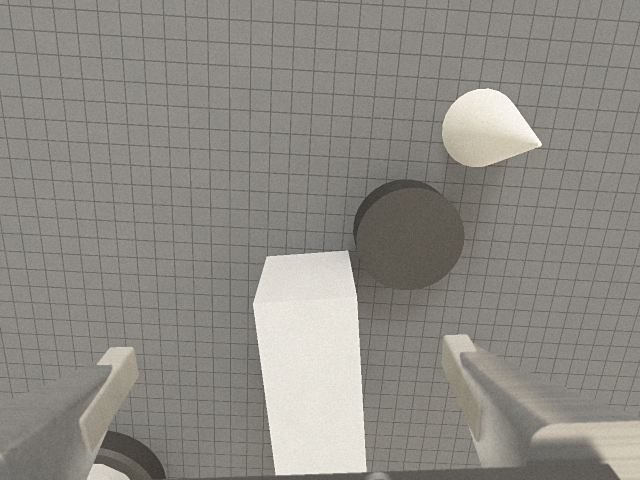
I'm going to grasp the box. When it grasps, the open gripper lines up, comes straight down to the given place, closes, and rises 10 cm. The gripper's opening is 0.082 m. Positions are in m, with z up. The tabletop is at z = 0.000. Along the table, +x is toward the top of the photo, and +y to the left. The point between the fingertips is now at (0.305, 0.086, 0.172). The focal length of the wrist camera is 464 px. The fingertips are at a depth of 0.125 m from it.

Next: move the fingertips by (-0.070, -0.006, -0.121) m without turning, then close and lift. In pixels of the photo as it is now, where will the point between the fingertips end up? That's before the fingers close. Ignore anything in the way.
(314, 345)

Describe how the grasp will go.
It's held firmly, and lifts cleanly.

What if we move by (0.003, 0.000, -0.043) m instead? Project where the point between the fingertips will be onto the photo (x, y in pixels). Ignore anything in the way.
(295, 283)

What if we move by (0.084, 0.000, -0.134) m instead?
(300, 53)

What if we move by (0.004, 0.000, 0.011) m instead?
(286, 367)

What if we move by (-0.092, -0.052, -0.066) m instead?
(411, 448)

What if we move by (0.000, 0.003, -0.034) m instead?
(287, 300)

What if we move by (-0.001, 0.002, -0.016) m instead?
(286, 330)
